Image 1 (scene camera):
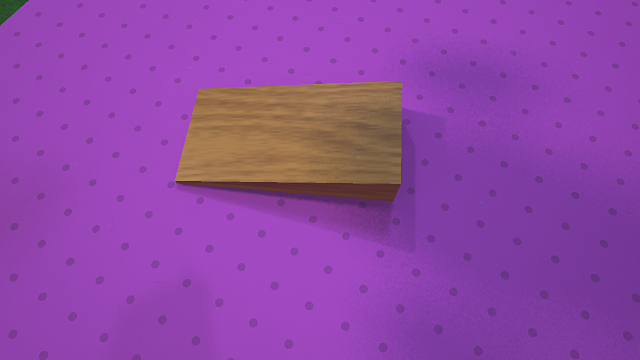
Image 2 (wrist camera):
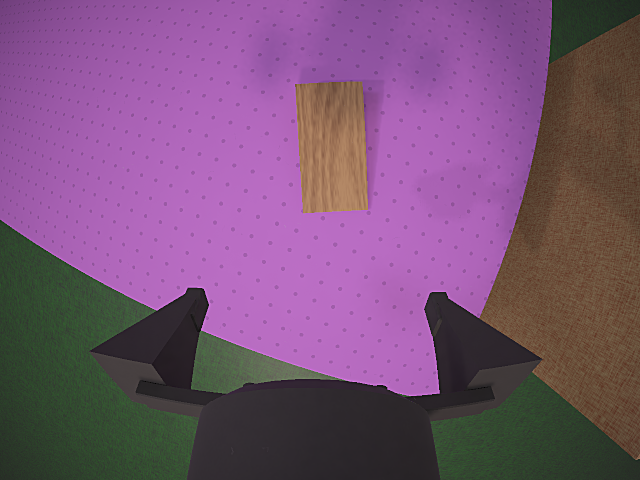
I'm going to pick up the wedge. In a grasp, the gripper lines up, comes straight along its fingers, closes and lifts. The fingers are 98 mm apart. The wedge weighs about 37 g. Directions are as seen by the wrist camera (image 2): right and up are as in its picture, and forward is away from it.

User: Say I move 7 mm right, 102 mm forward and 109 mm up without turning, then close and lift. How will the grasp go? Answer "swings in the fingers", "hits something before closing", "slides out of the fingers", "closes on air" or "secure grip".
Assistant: secure grip

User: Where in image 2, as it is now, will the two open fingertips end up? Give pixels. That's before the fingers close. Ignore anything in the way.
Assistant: (264, 133) and (389, 136)
